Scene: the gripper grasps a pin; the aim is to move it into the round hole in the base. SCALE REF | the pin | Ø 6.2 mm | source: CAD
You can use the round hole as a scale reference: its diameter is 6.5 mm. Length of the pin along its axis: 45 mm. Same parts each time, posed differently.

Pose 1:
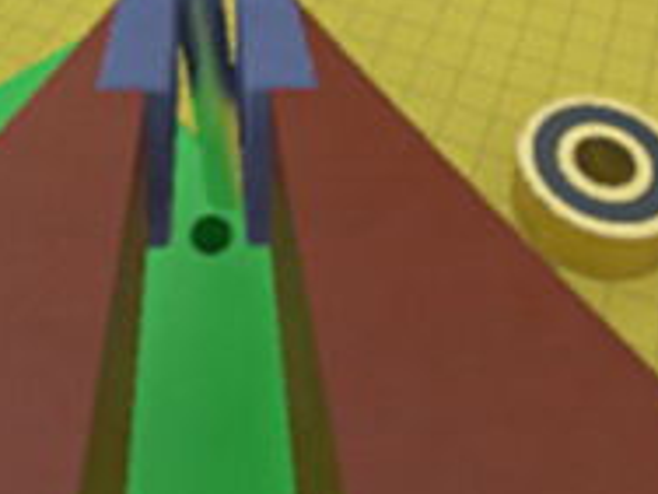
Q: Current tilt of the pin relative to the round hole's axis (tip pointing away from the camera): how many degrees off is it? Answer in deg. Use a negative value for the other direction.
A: -6
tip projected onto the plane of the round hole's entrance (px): (233, 230)
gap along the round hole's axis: 9.4 mm

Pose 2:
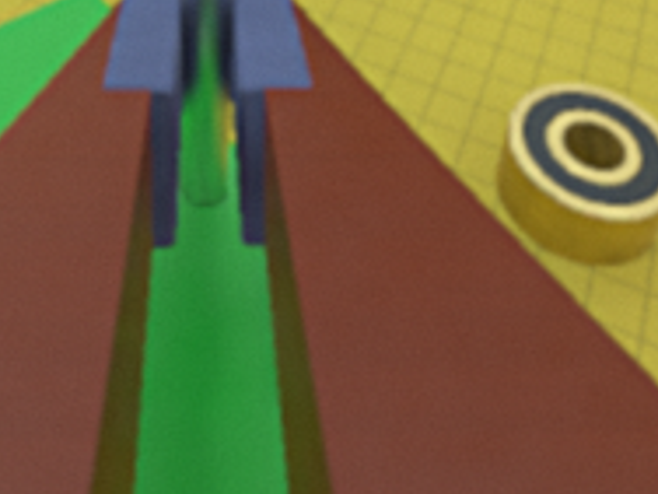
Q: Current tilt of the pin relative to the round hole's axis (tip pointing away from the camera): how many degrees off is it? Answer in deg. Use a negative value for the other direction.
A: 0
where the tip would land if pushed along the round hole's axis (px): (204, 187)
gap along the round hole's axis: 0.3 mm

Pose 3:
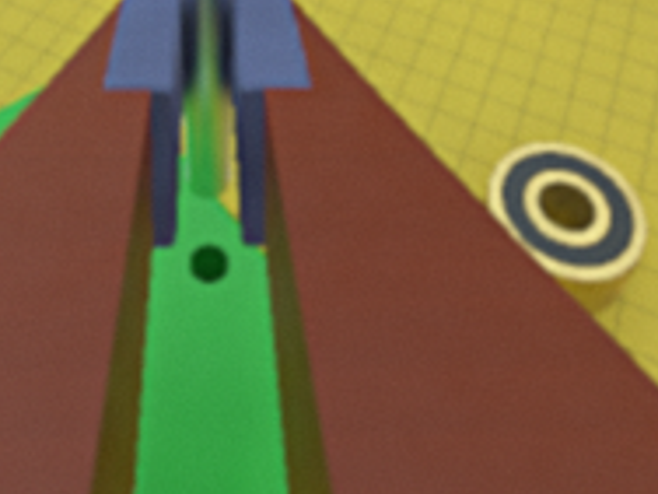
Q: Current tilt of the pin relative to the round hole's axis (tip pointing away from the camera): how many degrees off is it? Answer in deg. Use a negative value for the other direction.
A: 0
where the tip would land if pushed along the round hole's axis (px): (208, 263)
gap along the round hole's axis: 22.4 mm

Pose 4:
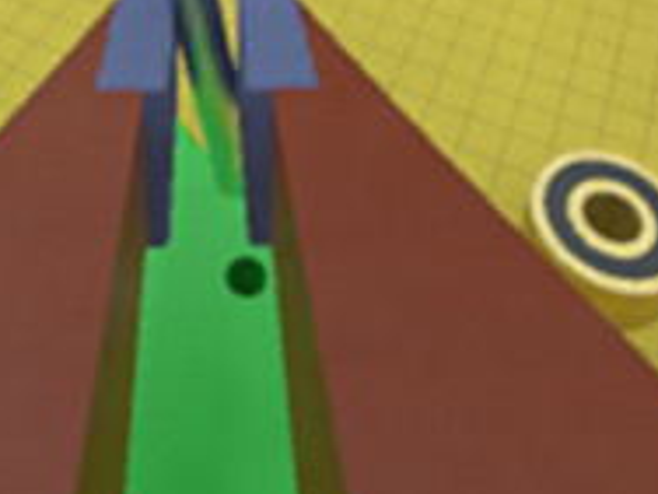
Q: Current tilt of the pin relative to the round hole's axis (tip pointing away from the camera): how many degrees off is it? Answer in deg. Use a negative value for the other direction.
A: 1
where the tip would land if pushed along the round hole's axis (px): (235, 250)
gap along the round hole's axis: 18.7 mm

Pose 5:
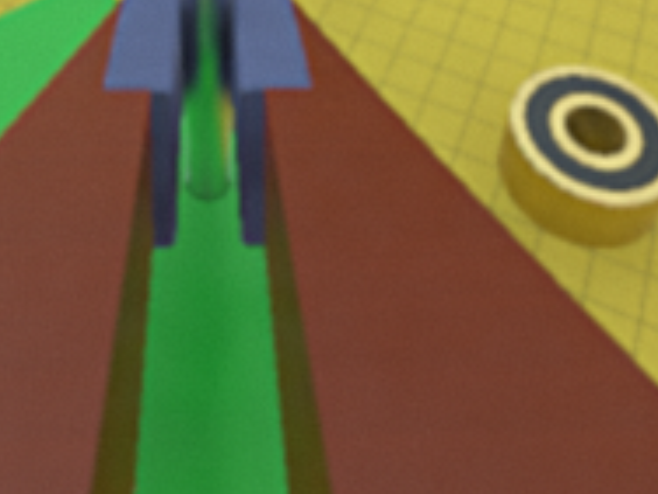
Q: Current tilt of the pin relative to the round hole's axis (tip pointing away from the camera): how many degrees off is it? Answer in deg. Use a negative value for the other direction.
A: 0
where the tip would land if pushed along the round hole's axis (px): (208, 180)
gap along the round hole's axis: 0.2 mm

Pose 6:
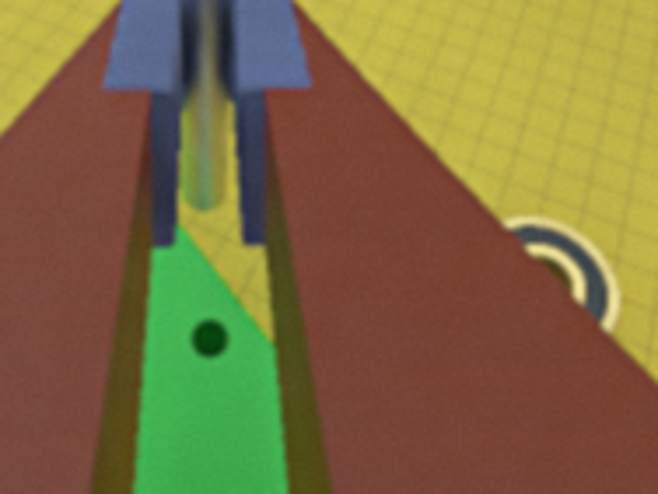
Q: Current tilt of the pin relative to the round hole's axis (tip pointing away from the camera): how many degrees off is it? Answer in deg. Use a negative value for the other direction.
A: -5
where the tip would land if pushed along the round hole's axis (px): (205, 348)
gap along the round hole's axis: 43.3 mm

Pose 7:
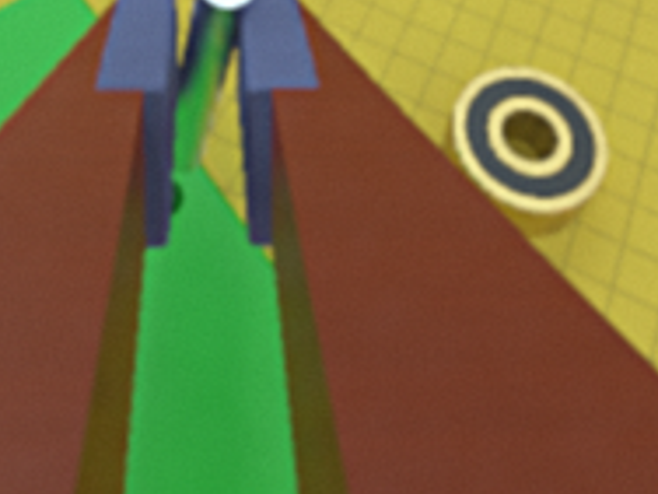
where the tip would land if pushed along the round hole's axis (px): (184, 191)
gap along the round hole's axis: 14.5 mm

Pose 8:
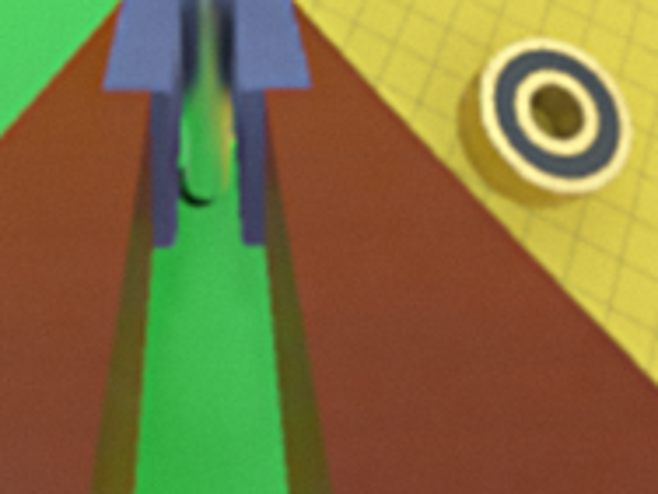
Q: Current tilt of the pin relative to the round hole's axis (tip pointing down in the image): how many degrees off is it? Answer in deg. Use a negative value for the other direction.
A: 20
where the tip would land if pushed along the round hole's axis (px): (204, 186)
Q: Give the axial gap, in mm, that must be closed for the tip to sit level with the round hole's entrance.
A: Unclear from nearly end-on: about 0 to 14 mm. A look from the side would settle it.
